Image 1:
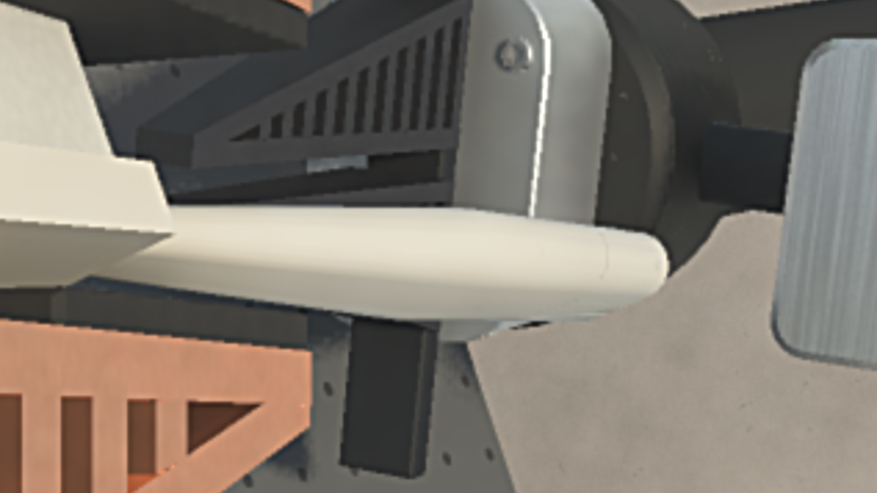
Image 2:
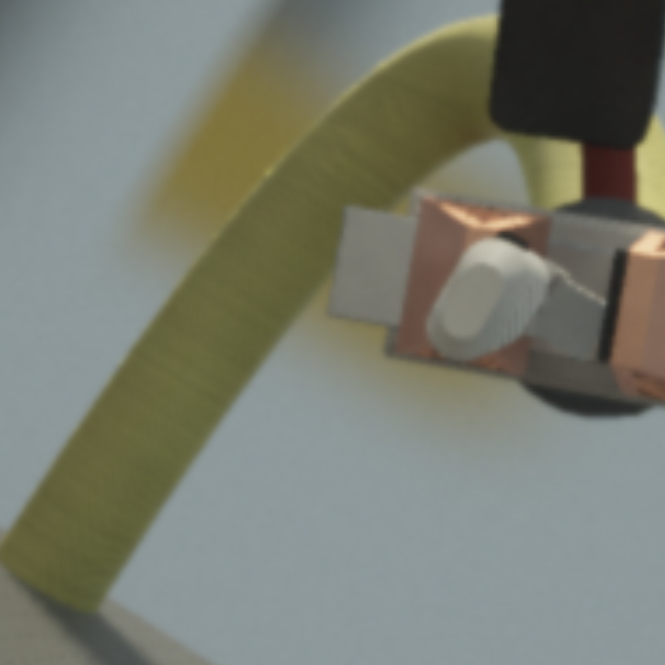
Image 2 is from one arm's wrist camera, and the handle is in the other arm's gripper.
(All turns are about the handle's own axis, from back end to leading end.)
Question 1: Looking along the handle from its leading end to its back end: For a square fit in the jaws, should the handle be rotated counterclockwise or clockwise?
Counterclockwise
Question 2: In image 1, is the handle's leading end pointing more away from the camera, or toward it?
Away
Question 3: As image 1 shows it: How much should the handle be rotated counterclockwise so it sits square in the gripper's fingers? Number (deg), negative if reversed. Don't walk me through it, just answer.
-20.5
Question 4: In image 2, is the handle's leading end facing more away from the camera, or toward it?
Toward
